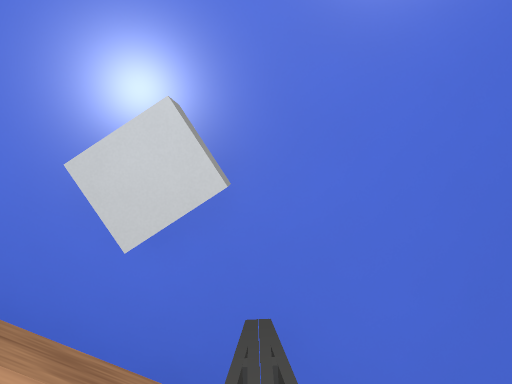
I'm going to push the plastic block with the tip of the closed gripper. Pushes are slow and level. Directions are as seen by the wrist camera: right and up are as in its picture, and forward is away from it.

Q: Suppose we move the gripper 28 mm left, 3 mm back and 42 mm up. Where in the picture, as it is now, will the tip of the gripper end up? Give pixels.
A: (174, 204)

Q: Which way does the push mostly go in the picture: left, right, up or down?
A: up

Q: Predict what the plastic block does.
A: It slides along with almost no turn.

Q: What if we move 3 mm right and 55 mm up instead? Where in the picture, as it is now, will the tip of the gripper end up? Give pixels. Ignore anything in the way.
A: (267, 167)

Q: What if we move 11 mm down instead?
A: (258, 358)

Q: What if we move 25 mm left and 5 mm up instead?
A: (185, 313)

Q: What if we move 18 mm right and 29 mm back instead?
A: (326, 367)
